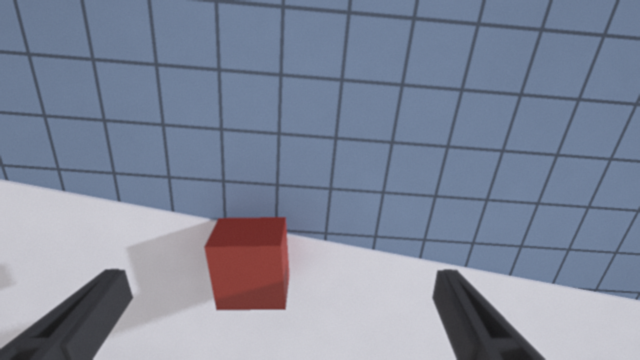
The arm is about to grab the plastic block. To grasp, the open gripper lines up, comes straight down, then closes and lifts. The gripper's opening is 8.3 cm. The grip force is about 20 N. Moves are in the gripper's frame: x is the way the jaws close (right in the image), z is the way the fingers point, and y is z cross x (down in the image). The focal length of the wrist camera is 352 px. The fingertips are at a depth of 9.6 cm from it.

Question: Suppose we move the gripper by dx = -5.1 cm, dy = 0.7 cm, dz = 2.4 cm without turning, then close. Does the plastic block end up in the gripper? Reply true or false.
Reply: false

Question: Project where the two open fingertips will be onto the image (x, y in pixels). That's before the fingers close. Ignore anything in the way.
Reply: [21, 250] and [263, 250]
